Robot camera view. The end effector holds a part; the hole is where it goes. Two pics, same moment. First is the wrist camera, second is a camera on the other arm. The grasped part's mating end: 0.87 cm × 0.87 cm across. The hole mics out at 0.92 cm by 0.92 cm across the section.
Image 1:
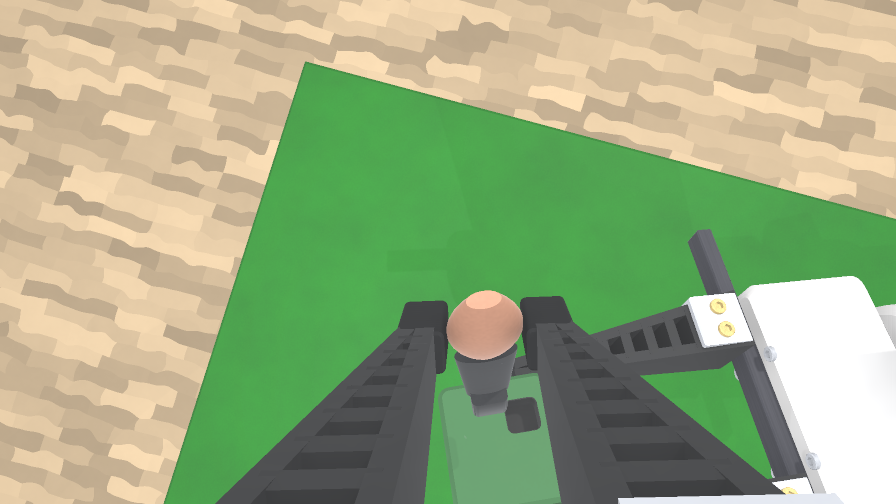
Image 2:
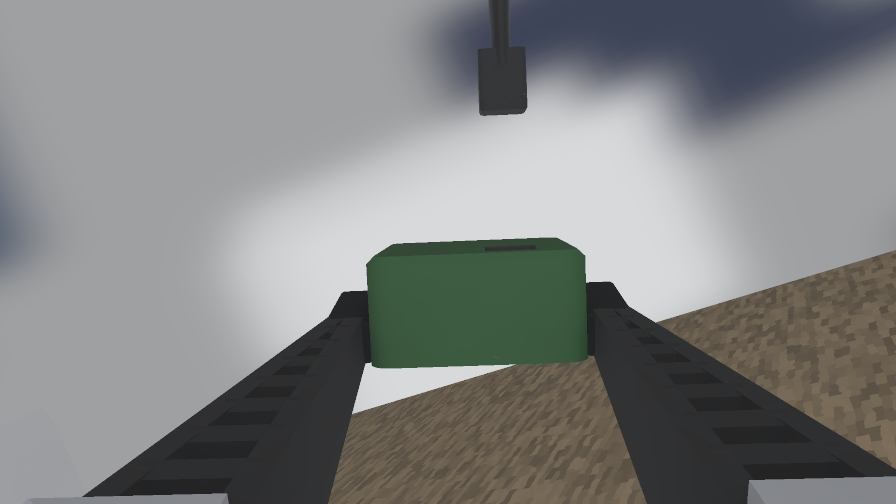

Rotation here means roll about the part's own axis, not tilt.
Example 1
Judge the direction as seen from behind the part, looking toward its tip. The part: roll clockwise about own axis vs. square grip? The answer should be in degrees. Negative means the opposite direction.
-8
